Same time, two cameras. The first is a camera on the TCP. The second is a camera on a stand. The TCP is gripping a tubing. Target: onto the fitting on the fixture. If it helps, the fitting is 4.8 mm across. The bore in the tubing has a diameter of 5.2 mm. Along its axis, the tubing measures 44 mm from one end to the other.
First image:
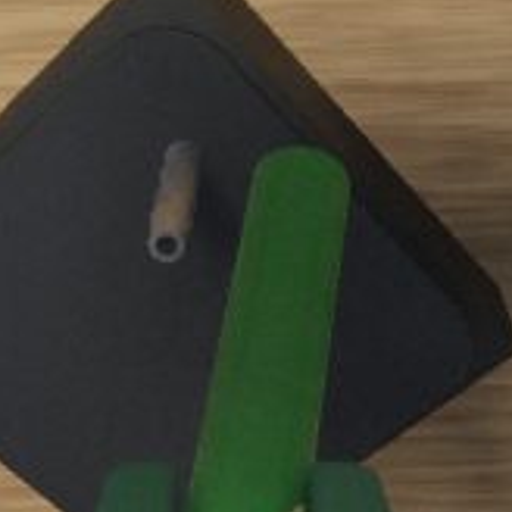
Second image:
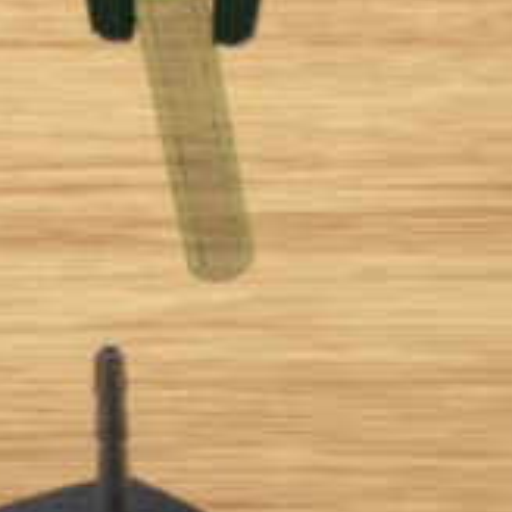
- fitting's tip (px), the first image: [166, 245]
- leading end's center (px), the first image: [301, 182]
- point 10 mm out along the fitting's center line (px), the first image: [157, 288]
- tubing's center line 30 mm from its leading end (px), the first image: [258, 441]
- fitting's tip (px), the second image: [109, 349]
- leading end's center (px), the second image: [221, 261]
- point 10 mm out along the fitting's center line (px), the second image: [106, 276]
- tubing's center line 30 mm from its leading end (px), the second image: [183, 70]
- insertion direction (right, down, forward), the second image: [0.03, 0.88, 0.48]
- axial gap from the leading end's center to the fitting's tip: 0.86 cm
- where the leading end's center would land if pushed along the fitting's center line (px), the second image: [222, 323]
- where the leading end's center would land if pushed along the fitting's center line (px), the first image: [300, 149]

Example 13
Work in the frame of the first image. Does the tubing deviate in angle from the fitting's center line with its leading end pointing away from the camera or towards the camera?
towards

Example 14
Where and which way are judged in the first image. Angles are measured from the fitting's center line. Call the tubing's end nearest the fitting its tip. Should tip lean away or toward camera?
away

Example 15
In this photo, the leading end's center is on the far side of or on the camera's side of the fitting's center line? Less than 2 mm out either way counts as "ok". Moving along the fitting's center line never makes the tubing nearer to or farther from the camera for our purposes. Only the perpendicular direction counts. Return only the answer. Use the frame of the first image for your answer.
camera's side

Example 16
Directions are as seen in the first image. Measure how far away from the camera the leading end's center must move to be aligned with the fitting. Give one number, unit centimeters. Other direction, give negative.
1.20

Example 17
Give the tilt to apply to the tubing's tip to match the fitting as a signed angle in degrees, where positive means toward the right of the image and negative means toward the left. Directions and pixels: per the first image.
-4°

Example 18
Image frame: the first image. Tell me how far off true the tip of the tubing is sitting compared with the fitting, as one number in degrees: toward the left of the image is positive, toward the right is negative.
-4°

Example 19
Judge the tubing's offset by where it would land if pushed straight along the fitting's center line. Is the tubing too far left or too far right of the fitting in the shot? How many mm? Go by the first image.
Right, 12.6 mm

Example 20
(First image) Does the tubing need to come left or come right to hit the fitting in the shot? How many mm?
Left, 12.6 mm

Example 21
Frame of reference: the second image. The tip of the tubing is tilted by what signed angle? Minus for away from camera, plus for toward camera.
-19°

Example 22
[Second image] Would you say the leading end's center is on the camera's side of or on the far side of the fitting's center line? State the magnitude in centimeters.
far side, 0.87 cm

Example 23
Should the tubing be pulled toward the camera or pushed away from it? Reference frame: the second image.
pulled

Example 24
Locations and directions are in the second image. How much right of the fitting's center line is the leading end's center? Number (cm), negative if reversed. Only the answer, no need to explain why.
1.51

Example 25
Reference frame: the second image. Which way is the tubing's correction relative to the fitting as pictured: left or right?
Left

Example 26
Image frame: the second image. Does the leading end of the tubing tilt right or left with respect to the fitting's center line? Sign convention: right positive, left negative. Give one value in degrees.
9

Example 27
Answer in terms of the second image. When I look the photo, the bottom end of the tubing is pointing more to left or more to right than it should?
right
